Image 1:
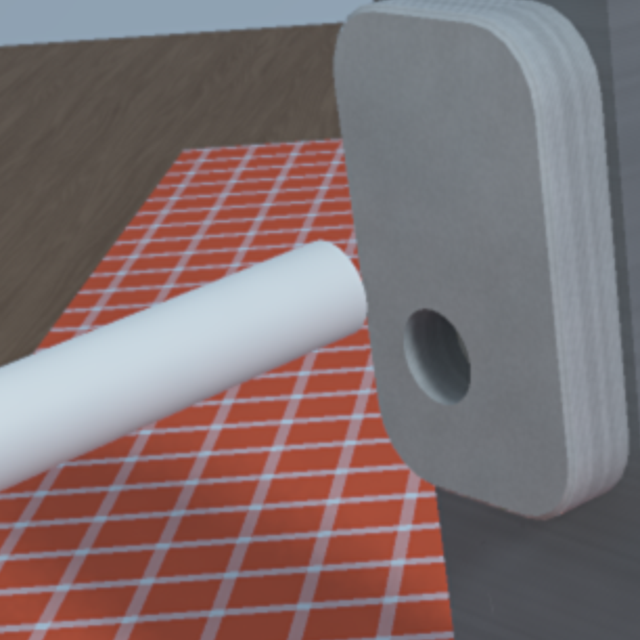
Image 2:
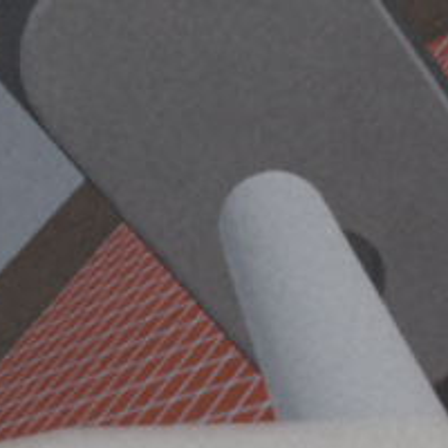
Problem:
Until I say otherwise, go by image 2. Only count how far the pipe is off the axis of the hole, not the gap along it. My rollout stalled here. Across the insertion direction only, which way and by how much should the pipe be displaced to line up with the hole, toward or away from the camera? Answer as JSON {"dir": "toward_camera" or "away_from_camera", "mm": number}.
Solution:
{"dir": "away_from_camera", "mm": 15.3}
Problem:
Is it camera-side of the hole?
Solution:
Yes.
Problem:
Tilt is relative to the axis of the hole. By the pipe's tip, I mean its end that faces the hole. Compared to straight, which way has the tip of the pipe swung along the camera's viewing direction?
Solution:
Toward the camera
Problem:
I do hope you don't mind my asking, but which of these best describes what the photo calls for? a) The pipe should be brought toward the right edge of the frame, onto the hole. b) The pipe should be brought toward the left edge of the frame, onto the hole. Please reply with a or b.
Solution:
a
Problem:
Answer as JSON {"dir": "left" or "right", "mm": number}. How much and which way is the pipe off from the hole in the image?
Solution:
{"dir": "left", "mm": 4.6}
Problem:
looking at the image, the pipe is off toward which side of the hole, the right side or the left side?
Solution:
the left side
